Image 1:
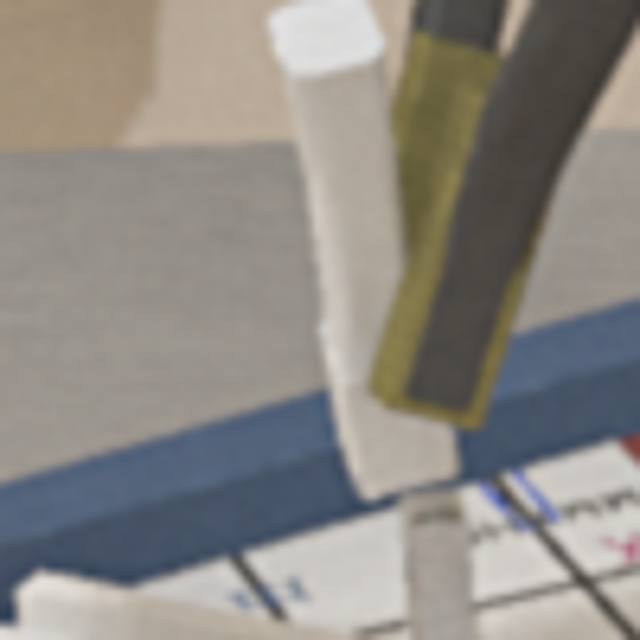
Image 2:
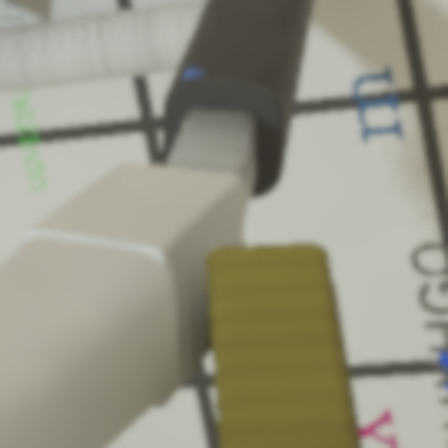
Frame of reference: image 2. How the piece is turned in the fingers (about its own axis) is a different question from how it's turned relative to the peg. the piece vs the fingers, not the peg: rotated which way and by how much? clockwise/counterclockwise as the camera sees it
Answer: clockwise, 2°

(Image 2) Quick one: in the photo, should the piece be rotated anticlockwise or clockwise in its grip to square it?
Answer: It should be rotated anticlockwise in its grip.

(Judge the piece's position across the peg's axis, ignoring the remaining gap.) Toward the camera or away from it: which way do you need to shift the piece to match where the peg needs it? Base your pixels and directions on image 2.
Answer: Away

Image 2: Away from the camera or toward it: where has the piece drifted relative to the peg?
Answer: Toward it

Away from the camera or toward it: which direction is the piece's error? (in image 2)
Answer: Toward the camera.

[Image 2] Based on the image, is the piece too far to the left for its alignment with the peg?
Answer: Yes

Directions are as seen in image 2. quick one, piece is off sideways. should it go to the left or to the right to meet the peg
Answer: to the right

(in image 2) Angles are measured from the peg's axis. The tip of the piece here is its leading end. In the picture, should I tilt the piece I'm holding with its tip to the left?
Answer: Yes

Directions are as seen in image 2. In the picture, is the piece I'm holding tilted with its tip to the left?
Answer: No

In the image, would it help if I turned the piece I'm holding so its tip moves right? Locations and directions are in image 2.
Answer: No

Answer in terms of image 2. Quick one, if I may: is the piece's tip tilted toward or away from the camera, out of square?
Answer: Away

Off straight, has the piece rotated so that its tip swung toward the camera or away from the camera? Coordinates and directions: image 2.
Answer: Away from the camera

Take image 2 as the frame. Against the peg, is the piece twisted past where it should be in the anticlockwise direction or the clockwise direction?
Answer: anticlockwise

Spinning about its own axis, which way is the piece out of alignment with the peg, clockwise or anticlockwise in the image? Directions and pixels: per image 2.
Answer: It's out anticlockwise.

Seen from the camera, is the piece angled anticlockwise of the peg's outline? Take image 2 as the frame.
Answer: Yes
